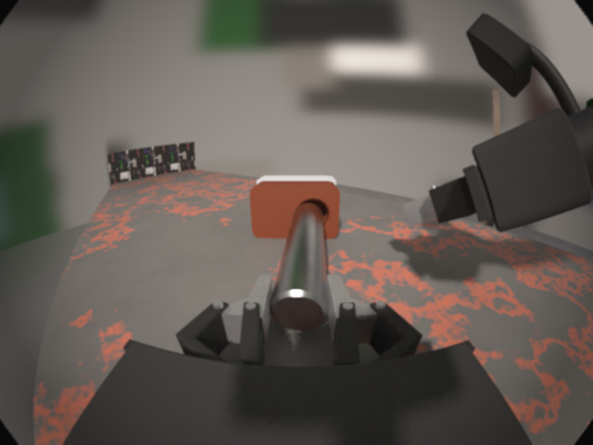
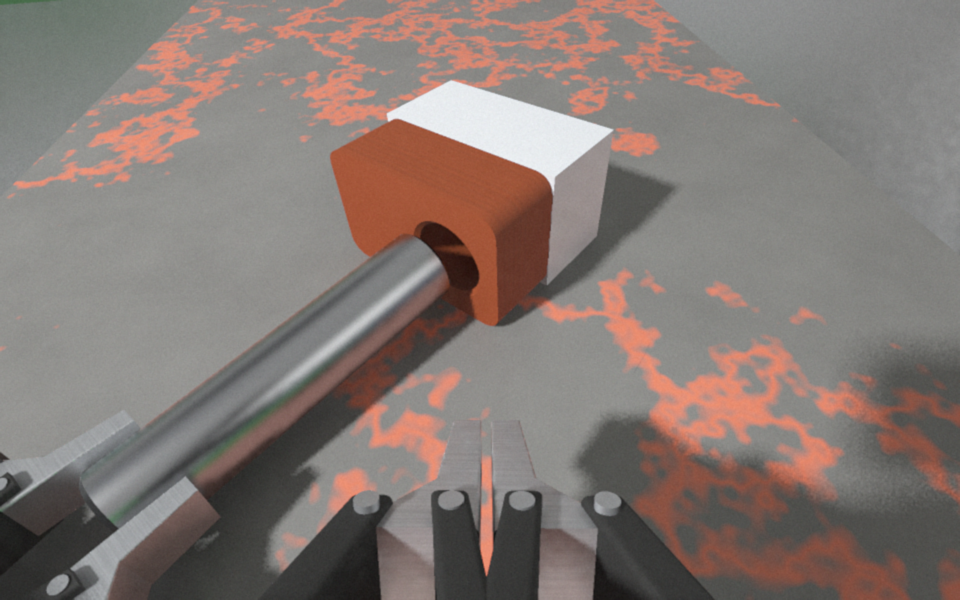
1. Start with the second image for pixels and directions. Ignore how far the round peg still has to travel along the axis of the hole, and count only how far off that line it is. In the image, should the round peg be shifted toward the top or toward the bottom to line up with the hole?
Toward the bottom

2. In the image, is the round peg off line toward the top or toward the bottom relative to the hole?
Toward the top

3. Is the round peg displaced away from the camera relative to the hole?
Yes

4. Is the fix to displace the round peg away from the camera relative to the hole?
No

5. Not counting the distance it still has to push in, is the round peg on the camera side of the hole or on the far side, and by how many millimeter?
On the far side, 3 mm.

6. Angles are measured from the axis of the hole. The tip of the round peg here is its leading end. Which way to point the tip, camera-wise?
Away from the camera.
